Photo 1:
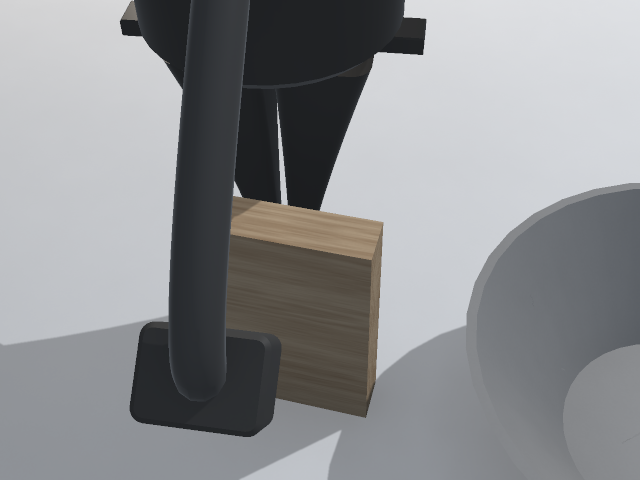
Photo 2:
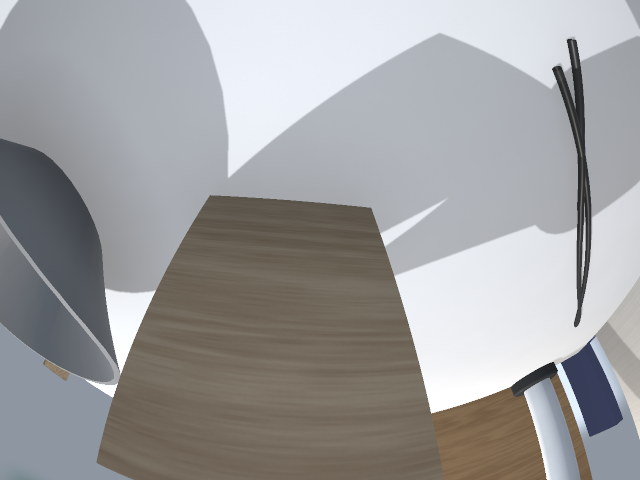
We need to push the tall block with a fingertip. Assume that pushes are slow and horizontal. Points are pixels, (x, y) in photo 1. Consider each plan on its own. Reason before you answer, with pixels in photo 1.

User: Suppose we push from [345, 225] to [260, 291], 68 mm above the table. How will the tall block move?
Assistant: Center of mass: [291, 312]
The push is 68 mm up, and the edge of the base is 10 mm past the center of mass.
Tipping takes table friction over about 0.1, and most tables have more.
Answer: It starts to tip over.

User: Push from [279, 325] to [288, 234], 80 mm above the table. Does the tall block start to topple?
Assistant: Center of mass: [291, 312]
The push is 80 mm up, and the edge of the base is 10 mm past the center of mass.
Tipping takes table friction over about 0.1, and most tables have more.
Answer: Yes
